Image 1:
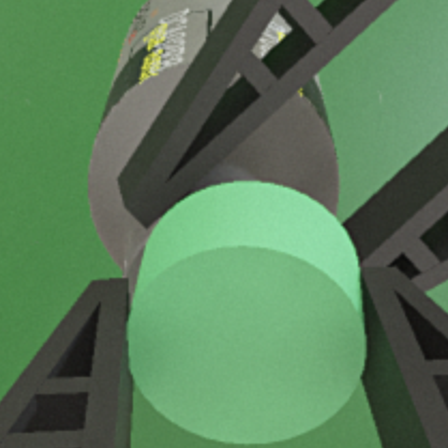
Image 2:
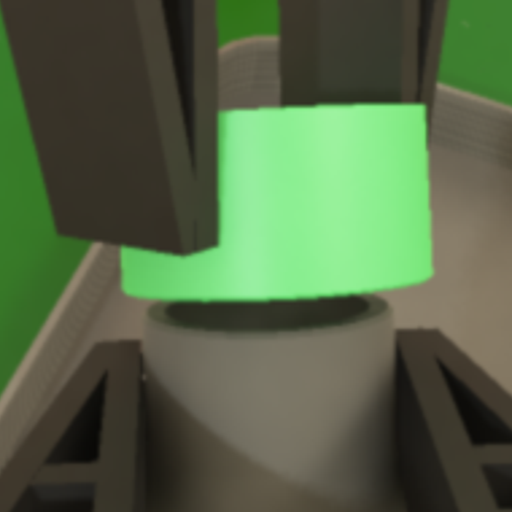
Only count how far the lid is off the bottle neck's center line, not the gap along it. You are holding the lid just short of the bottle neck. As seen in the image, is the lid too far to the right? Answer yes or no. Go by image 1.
Yes
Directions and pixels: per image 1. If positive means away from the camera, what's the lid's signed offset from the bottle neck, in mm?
-6.0 mm
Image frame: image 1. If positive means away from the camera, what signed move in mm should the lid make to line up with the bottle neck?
+6.0 mm
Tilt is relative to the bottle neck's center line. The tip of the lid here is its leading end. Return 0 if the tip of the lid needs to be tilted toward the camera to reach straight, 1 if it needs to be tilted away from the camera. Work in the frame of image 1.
1
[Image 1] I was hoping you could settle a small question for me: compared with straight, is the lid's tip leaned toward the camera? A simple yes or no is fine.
Yes
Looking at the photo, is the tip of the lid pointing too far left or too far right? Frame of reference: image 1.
It's pointing too far right.
